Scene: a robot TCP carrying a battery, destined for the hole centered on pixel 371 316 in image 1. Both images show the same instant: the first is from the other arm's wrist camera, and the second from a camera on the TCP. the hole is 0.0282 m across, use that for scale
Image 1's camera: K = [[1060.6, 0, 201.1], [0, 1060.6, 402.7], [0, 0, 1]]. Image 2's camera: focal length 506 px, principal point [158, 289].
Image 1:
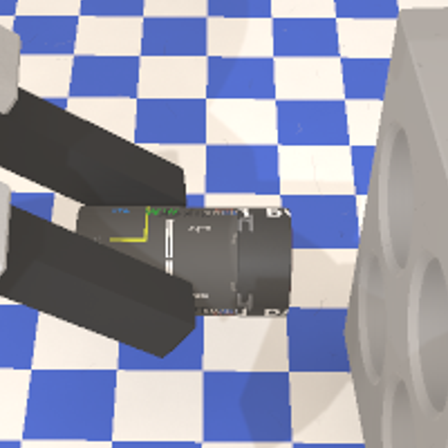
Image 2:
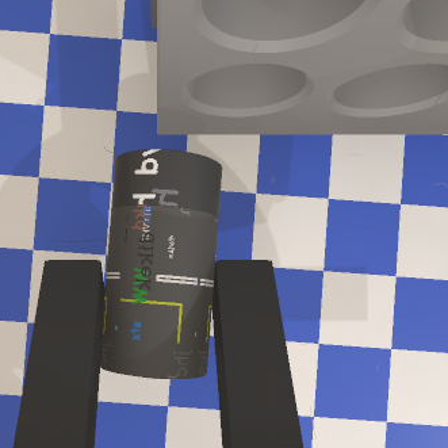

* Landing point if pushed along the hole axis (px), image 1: [358, 259]
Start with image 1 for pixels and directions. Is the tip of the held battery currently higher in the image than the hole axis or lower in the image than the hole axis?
Higher
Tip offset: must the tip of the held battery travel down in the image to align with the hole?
Yes
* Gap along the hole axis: 17.1 mm
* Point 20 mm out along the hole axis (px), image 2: [246, 175]
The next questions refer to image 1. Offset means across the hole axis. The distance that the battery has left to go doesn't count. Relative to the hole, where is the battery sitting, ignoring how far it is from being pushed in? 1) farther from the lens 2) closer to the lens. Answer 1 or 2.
1
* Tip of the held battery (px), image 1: [288, 262]
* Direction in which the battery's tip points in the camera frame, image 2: [0.08, -1.00, 0.02]
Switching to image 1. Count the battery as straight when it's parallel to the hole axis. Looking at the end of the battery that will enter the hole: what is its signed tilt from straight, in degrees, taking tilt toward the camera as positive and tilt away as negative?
3°
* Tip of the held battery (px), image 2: [168, 164]
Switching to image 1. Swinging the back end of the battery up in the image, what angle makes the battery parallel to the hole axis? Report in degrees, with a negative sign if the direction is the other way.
-3
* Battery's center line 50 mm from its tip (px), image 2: [152, 370]
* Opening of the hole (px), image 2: [246, 93]
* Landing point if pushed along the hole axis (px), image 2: [168, 94]
